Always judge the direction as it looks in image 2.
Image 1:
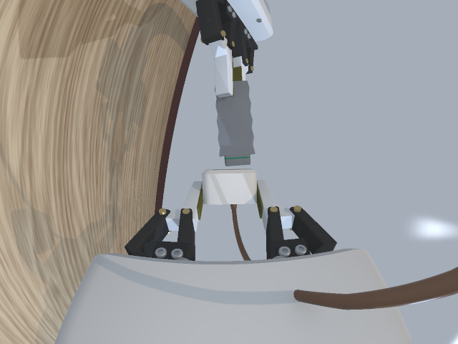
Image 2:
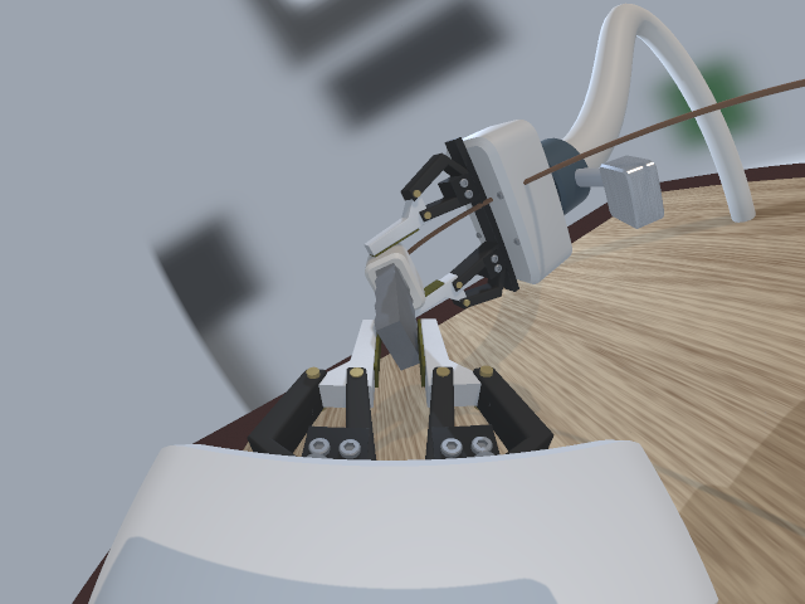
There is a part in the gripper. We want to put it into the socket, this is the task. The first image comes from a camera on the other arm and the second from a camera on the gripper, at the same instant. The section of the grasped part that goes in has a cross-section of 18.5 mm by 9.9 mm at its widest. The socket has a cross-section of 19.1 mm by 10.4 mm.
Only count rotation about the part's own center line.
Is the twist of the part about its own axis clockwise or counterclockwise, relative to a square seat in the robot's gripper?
Counterclockwise
